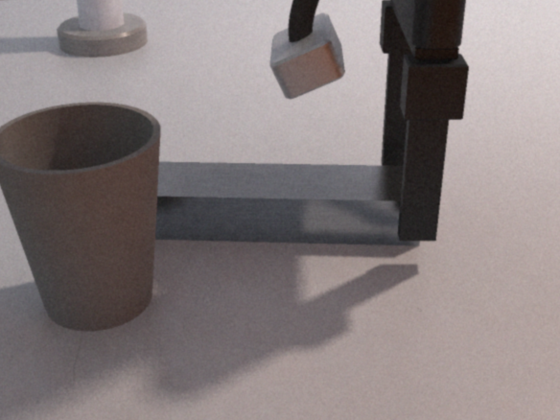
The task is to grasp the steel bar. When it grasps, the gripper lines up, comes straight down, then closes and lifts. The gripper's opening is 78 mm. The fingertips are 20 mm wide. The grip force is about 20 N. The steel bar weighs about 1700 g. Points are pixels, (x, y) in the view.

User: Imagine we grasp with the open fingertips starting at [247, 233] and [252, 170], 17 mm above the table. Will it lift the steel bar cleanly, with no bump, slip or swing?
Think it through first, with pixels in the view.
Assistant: Way in: clear.
The fingers overlap it by 14 mm from their tips.
Width at the pads: 44 mm
Once gripped, the pads press on it head-on.
Weight: about 1700 g
Center of mass: [281, 202], 19 mm horizontally from the middle of where it's gripped
That's more twist than the pads can resist.
Answer: No
